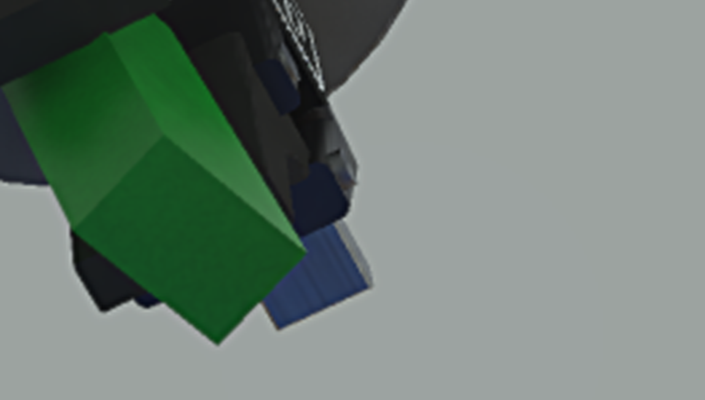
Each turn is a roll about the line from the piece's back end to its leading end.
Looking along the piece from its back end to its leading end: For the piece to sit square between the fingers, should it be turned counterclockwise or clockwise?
counterclockwise
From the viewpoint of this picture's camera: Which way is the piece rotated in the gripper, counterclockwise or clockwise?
counterclockwise
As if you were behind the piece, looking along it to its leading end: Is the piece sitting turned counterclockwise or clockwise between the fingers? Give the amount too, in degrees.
18 deg clockwise
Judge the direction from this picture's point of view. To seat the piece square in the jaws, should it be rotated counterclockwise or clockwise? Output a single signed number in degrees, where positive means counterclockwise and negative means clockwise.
-18
